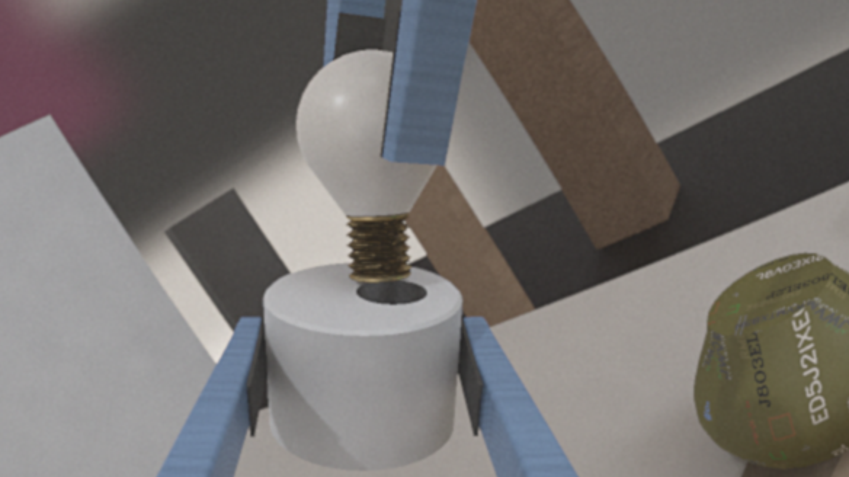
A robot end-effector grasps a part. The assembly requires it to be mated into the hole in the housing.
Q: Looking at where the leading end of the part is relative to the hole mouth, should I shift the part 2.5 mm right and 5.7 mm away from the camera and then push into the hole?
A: Not yet. That move goes the wrong way. Swing the part's tail end 4 degrees right and 9 degrees towards the camera, pivoting on its leading end. Shift the part 2.5 mm right and 5.7 mm towards the camera. Then guide it straight in.
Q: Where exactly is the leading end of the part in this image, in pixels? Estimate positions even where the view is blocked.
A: x=380, y=277
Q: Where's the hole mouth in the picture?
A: x=391, y=291
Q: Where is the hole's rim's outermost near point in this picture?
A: x=391, y=305
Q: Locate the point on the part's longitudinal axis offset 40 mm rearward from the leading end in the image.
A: x=370, y=90
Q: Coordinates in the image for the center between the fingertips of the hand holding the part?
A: x=375, y=146
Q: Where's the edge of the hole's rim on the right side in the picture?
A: x=427, y=292
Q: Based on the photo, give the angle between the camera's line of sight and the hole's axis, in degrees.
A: 69 degrees
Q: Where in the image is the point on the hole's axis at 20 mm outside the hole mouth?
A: x=393, y=198
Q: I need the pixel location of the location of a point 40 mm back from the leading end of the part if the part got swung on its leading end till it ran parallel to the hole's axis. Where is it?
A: x=382, y=90
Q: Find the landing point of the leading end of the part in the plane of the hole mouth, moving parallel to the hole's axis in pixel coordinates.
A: x=380, y=282
